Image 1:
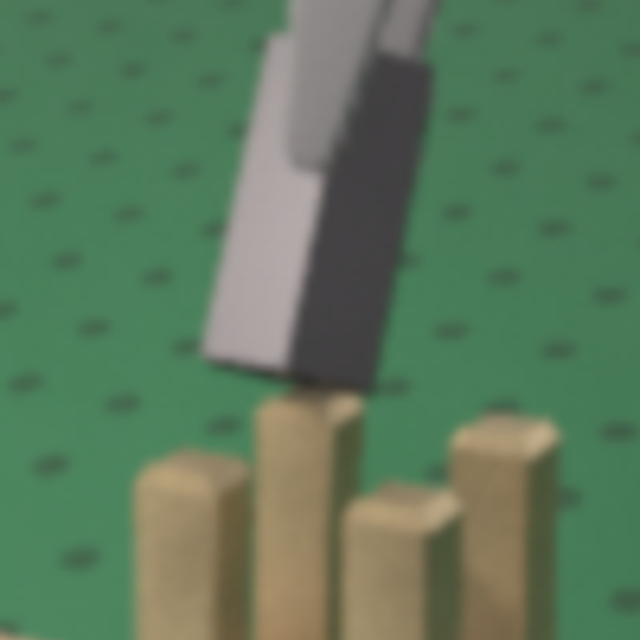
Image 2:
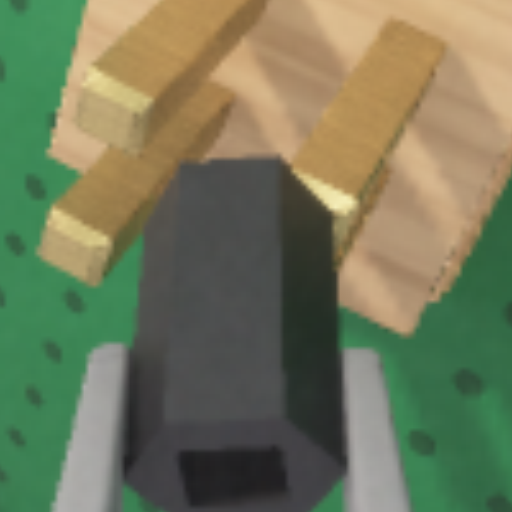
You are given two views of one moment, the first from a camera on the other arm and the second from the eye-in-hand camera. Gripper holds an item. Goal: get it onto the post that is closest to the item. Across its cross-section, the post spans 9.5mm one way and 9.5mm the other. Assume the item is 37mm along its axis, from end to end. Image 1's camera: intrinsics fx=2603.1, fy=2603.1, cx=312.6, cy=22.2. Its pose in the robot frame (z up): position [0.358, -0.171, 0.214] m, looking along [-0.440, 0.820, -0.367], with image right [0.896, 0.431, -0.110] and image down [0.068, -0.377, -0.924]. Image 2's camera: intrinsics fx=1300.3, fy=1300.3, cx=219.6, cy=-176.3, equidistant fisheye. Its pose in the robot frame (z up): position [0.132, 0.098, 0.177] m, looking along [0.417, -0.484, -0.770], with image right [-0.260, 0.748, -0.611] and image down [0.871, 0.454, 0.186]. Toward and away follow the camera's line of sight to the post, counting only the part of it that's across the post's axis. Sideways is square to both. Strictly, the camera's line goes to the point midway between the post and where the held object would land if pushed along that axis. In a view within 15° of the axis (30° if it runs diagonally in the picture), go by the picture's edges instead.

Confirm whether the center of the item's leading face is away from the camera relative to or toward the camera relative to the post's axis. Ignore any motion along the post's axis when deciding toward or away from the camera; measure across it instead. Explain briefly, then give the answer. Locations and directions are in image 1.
Image 1: leading end at [288, 379], post at [310, 397]
Image 2: leading end at [238, 216], post at [305, 220]
Let g be the gap along the axis, d the offset away from image 1's camera, and s the offset to the right in image 1
s ≈ -2.4 mm
In image 1 it looks 1.9 mm out along the axis: 0.96 g + 0.28 d = 1.9
In image 2 it looks -6.8 mm across the axis (right is positive): 0.83 d + 0.56 s = -6.8
Solving: g = 3.9 mm, d = -6.6 mm
So: toward
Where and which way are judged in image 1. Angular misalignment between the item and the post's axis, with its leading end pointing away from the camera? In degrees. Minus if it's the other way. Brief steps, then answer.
If it were straight, the item would be seen about 74° from end-on
It's seen about 94° from end-on
Its tail end leans 94 - 74 = 20° away from the camera, so its leading end points toward the camera
So: -20
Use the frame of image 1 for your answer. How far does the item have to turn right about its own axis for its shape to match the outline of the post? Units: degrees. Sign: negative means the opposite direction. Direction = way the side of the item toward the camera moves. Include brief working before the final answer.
Across its leading end, its midline runs from [206, 362] to [371, 396]
Matched to the post, that would run from [214, 366] to [365, 392]
So it's rolled about 21° right
So: -21
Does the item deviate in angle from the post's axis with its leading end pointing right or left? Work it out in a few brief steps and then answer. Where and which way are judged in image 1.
Leading end at [288, 379]
20 mm back along its center line: [325, 204]
If it were straight, that would be at [289, 202]
The difference has a component of 35.9 px right
At about 8.99 px/mm, that's 35.9 / 8.99 = 4.0 mm
Its tail end leans asin(4.0 / 20) = 12° that way, so its leading end points left
So: left
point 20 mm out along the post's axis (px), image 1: [311, 224]
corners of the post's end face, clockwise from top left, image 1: [263, 401], [295, 384], [356, 393], [325, 410]
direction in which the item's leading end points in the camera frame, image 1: [-0.20, 0.96, -0.21]
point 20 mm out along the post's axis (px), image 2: [239, 322]
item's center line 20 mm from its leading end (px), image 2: [236, 347]
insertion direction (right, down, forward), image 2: [0.40, -0.30, 0.87]
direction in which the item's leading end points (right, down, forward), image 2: [0.02, -0.45, 0.89]
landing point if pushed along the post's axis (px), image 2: [251, 198]
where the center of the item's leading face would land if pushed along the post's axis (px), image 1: [288, 413]
